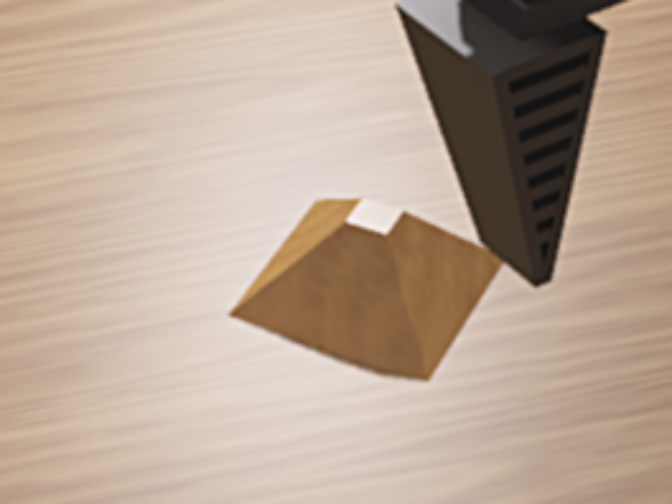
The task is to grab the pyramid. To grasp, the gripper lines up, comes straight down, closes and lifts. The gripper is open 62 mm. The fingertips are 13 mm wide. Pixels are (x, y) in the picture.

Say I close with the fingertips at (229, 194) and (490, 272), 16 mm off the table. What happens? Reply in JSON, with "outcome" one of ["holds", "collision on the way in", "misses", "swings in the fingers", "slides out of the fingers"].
{"outcome": "slides out of the fingers"}
